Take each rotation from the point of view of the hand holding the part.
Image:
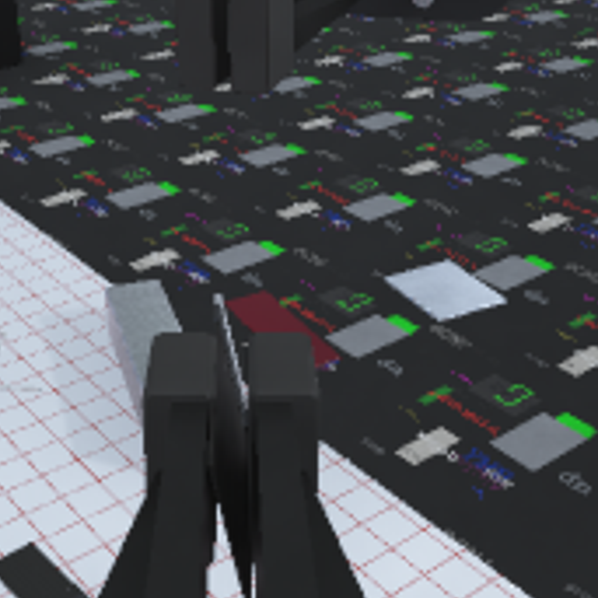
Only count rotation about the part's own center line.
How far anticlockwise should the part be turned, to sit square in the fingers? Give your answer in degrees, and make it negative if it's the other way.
-12
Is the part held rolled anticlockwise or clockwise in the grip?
anticlockwise
